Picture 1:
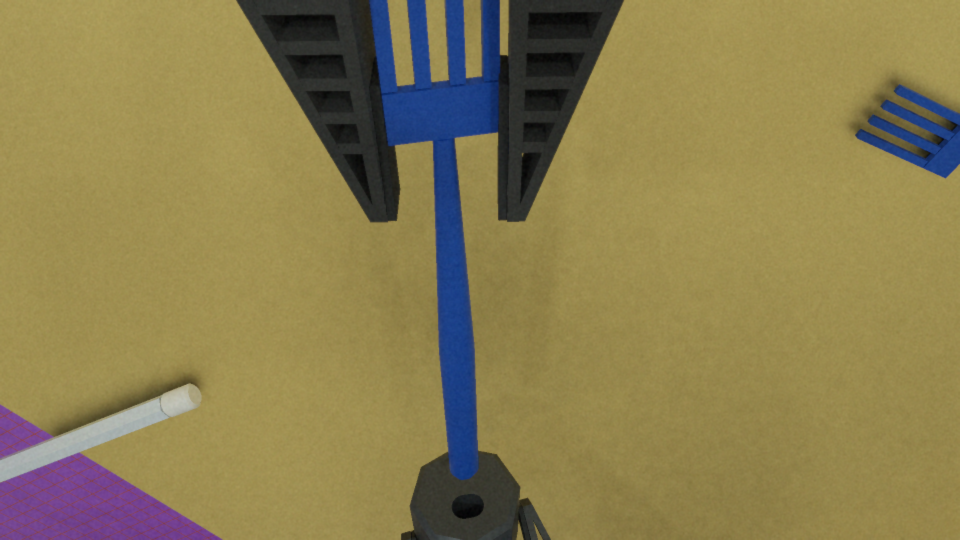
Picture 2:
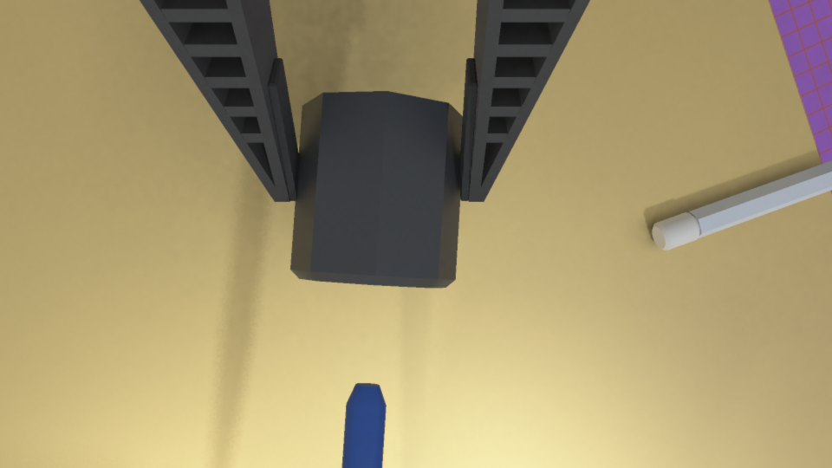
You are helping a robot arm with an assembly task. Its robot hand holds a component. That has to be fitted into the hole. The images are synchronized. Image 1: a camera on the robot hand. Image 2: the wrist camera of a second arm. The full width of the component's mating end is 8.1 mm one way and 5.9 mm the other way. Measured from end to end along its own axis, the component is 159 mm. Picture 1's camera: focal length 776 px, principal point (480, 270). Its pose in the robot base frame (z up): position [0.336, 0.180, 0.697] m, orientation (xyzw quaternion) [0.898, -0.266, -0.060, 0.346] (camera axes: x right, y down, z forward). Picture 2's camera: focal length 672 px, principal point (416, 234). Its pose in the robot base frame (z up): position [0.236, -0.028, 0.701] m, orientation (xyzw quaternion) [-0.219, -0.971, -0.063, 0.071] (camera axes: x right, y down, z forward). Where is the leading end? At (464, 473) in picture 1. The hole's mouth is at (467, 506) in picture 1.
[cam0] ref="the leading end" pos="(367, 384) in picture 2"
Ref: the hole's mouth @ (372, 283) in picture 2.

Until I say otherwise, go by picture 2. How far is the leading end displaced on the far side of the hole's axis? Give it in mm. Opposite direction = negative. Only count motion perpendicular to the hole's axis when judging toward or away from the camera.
0.5
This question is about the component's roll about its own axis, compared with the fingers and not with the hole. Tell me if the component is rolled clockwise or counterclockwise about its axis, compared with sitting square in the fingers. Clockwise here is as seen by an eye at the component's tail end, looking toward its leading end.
counterclockwise
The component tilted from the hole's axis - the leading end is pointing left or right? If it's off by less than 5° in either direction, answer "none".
none
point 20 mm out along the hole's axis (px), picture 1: (466, 475)
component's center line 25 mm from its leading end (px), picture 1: (461, 429)
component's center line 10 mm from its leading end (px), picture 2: (364, 434)
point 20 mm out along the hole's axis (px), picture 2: (366, 383)
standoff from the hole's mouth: 20.4 mm
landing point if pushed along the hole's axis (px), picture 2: (374, 283)
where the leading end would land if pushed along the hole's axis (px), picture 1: (466, 504)
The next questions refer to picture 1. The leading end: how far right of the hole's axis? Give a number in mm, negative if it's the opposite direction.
-0.4
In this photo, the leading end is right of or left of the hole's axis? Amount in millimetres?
0.4 mm left
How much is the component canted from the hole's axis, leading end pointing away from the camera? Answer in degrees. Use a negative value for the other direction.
0
